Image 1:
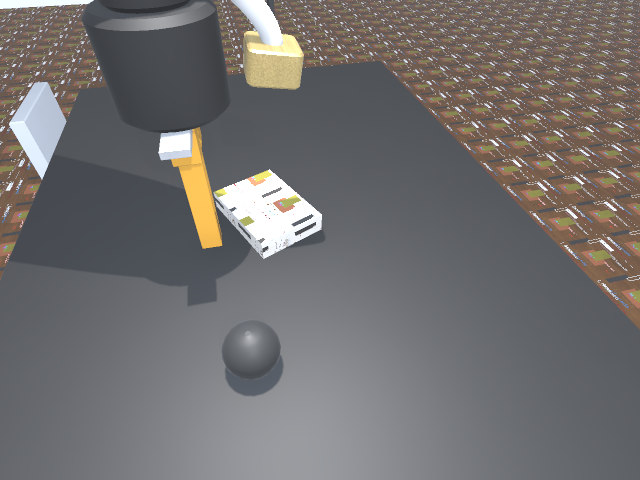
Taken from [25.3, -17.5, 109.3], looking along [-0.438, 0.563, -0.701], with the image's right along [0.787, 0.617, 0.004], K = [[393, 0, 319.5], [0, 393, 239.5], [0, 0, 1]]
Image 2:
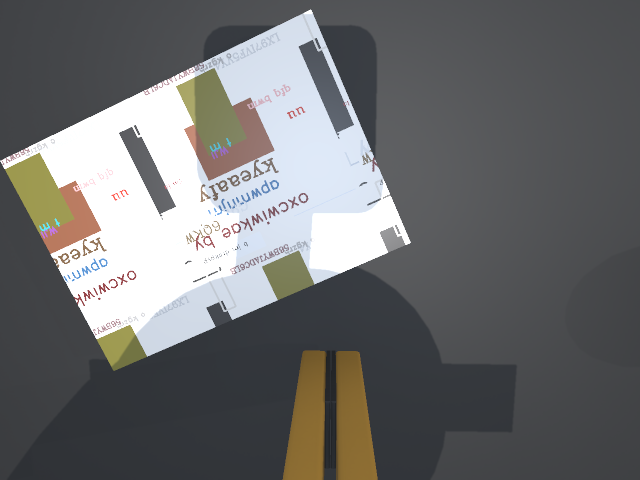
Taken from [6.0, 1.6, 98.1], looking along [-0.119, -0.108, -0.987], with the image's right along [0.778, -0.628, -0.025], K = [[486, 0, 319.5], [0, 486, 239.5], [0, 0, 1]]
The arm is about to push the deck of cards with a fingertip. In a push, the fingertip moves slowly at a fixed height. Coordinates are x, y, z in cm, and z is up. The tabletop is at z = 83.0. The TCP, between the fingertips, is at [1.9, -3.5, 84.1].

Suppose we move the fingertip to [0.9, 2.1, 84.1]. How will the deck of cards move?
It slides, and turns clockwise by about 25° (seen from above).

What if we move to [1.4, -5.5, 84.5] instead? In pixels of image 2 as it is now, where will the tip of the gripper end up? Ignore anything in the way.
[359, 442]

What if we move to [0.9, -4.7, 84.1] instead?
[328, 425]
